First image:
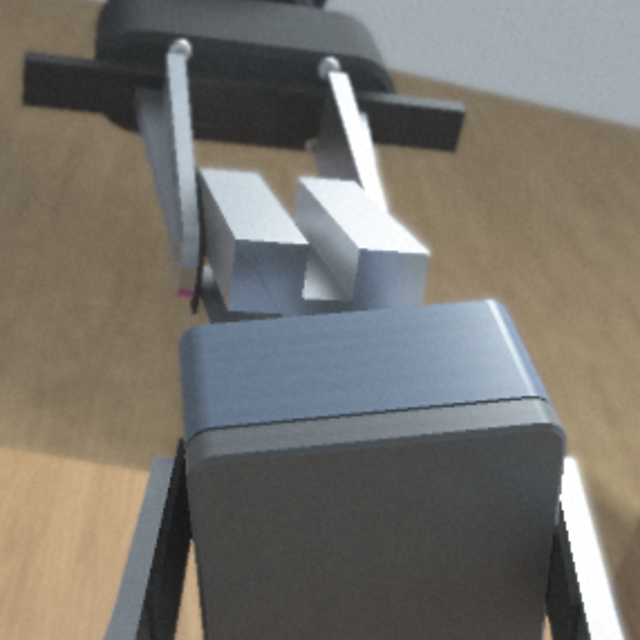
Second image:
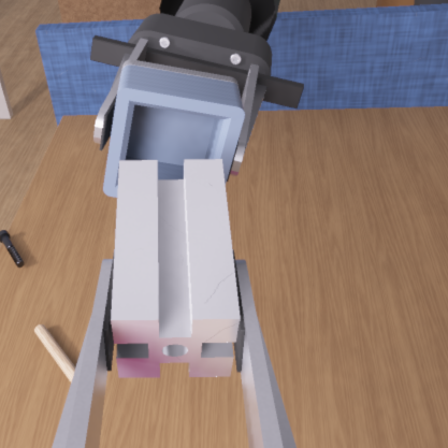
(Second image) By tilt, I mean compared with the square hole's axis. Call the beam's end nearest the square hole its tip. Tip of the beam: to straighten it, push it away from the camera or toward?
Away
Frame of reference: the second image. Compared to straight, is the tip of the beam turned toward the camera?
Yes
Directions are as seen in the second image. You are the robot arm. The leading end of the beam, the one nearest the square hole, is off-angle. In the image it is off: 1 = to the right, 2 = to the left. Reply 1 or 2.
2
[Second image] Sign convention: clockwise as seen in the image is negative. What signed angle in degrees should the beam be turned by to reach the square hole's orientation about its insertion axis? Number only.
-10.6
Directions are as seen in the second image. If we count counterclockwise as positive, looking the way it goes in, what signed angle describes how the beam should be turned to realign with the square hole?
-10.6°
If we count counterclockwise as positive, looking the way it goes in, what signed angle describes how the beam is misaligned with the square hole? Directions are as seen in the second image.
10.6°
